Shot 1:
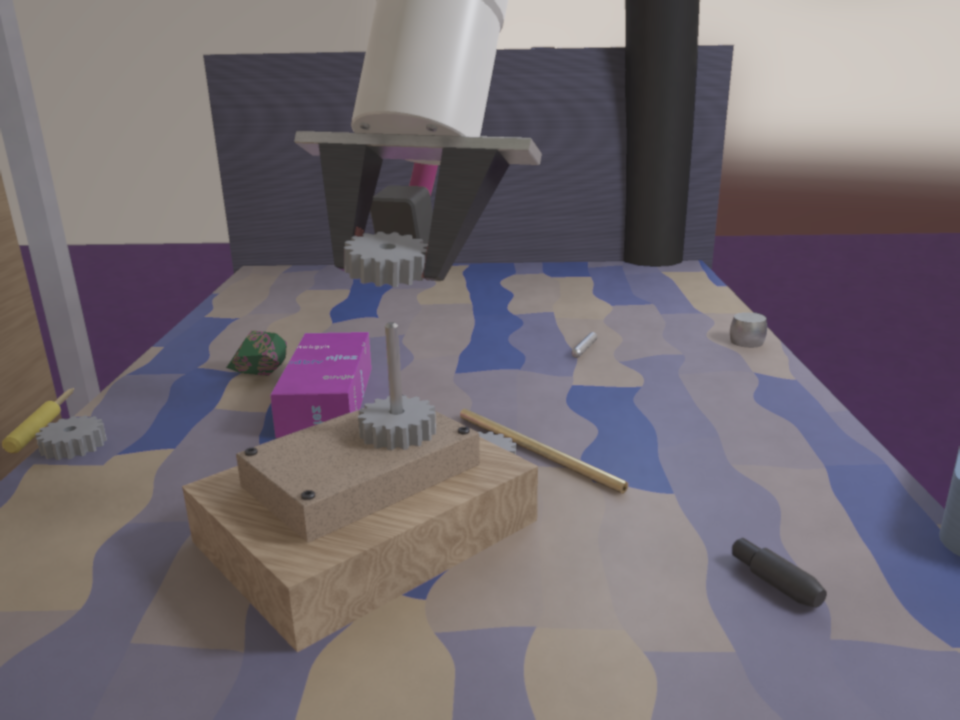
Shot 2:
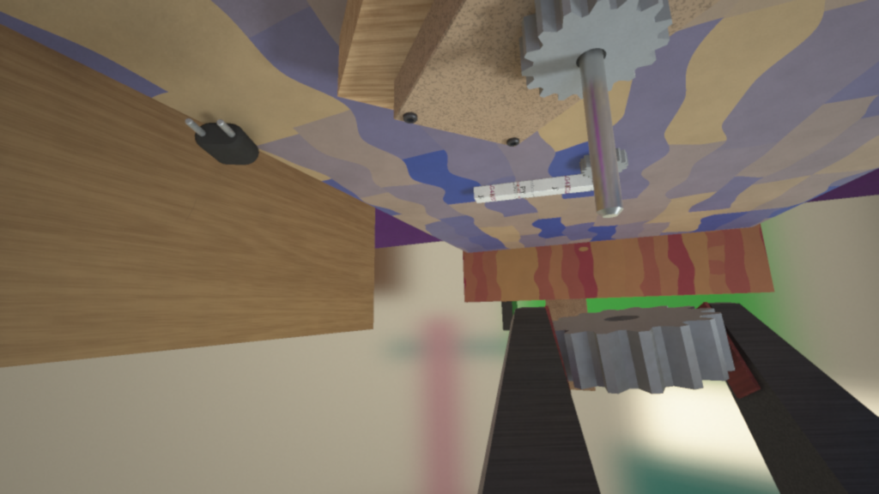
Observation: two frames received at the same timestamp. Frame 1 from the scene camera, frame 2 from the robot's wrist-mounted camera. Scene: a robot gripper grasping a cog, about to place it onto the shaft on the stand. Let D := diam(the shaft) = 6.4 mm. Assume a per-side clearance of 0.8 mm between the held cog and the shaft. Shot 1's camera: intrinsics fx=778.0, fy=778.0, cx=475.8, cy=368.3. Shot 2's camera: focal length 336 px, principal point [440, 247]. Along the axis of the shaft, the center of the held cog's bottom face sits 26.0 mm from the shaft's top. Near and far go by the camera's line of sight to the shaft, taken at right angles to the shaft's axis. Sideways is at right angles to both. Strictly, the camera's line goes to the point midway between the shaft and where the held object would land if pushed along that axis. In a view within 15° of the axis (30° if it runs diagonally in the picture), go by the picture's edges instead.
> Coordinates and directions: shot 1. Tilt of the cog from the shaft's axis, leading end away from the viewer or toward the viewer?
Away
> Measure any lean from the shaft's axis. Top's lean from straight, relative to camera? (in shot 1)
7.1° toward the camera.
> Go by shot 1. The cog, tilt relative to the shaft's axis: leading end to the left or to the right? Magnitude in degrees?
Left, 4.2°
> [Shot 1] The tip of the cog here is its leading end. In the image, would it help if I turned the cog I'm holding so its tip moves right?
Yes
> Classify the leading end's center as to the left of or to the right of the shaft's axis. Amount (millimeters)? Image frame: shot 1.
0 mm
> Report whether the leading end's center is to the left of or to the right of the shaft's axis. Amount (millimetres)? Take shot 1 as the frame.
0 mm
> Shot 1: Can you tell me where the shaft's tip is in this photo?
[391, 323]
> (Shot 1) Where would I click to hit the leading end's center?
[387, 270]
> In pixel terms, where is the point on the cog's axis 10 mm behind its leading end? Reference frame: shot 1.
[387, 249]
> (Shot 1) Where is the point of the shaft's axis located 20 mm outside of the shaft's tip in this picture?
[388, 282]
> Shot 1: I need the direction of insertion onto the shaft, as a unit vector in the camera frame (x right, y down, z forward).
[0.02, 0.92, 0.38]
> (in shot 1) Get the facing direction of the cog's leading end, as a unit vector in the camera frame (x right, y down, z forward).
[-0.07, 0.87, 0.48]
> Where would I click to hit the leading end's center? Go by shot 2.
[621, 318]
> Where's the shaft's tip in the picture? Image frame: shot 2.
[610, 216]
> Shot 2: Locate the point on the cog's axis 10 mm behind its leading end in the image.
[629, 359]
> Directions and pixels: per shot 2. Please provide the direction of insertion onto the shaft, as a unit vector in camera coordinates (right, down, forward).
[-0.02, -0.98, 0.19]
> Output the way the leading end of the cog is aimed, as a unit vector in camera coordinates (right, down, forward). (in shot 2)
[-0.15, -0.98, 0.12]
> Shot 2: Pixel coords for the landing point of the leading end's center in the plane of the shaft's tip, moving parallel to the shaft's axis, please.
[608, 216]
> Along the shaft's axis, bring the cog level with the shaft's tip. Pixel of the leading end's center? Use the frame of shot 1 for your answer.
[390, 323]
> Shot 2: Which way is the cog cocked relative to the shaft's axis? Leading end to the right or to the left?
Left
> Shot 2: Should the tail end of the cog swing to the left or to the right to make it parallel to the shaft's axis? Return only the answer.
Left
